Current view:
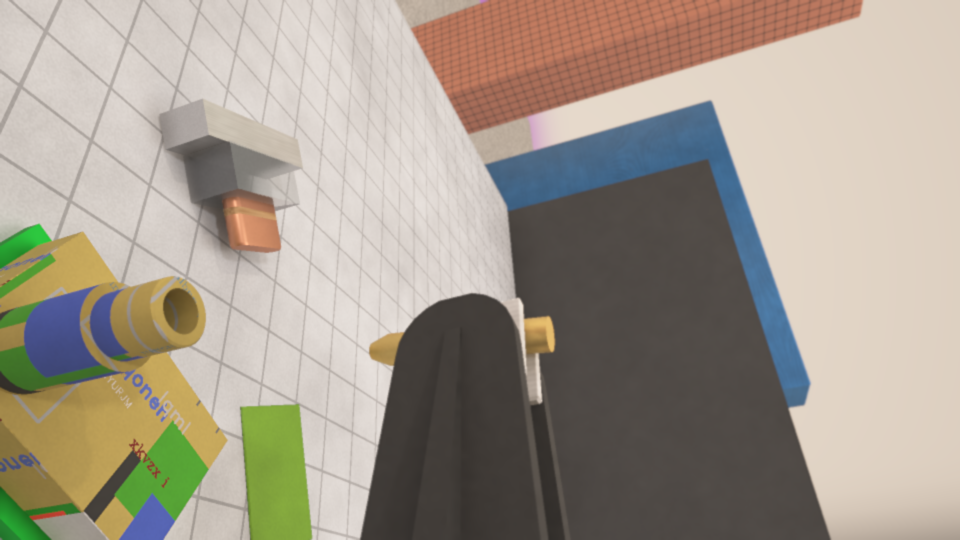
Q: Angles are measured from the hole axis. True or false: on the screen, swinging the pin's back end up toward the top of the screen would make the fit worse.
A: False
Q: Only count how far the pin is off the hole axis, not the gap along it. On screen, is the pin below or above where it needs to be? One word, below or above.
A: below
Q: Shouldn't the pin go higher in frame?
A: Yes
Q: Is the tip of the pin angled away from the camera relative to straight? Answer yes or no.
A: yes
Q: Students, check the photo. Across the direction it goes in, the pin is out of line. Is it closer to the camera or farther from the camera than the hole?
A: Farther
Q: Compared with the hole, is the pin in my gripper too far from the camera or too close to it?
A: It's too far from the camera.
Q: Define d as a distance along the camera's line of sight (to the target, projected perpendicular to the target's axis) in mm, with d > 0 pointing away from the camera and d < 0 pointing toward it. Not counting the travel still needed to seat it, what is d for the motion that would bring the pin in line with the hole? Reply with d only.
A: -19.9
